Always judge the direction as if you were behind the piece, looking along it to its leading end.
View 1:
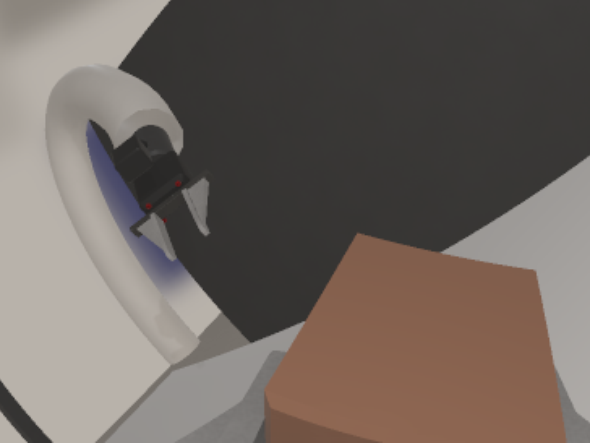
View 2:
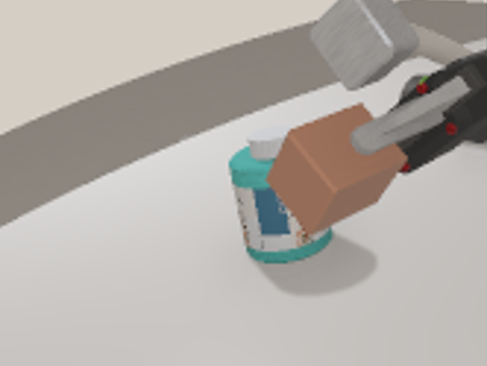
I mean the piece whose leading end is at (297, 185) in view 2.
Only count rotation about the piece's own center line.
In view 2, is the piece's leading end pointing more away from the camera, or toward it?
toward

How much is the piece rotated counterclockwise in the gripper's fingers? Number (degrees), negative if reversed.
-10
